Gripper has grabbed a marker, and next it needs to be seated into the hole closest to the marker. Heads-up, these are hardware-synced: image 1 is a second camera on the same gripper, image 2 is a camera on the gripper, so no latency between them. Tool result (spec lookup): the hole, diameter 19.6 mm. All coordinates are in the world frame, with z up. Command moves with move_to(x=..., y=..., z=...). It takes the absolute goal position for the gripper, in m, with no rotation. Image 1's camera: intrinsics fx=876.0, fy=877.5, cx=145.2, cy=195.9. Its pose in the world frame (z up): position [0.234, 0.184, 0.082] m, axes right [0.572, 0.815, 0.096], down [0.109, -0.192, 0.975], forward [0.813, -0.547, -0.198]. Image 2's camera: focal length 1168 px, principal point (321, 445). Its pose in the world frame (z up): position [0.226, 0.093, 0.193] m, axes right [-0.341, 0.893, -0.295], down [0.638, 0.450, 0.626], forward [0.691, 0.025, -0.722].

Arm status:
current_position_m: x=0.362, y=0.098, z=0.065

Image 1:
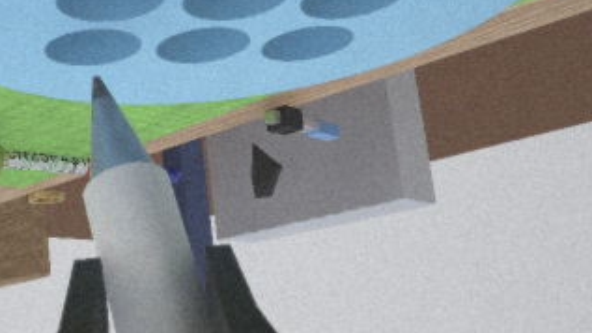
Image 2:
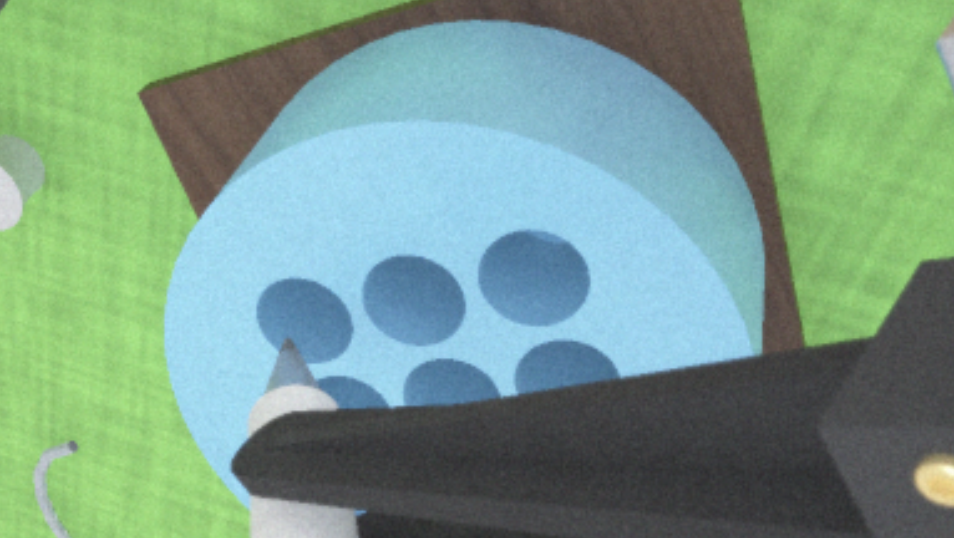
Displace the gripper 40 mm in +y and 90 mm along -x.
move_to(x=0.272, y=0.138, z=0.065)

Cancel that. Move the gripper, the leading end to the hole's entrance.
move_to(x=0.361, y=0.099, z=0.059)
